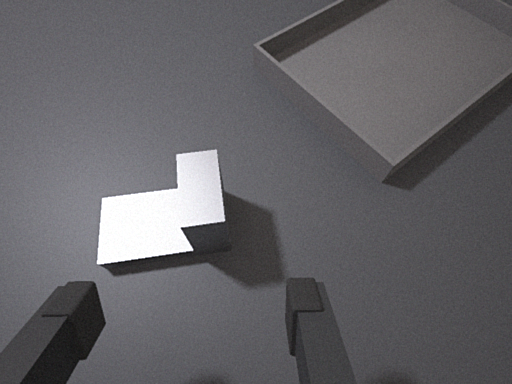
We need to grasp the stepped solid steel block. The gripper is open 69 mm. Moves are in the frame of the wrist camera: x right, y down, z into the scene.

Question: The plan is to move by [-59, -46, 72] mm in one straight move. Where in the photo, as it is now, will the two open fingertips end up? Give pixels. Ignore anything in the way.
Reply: [62, 185] and [177, 184]

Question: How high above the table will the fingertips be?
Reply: 19 mm

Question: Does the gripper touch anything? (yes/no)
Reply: yes

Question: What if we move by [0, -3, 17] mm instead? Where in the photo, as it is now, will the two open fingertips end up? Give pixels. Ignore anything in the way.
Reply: [121, 282] and [281, 279]

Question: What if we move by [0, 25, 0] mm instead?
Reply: [101, 369] and [285, 365]

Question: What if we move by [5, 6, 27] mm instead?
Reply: [141, 294] and [291, 292]
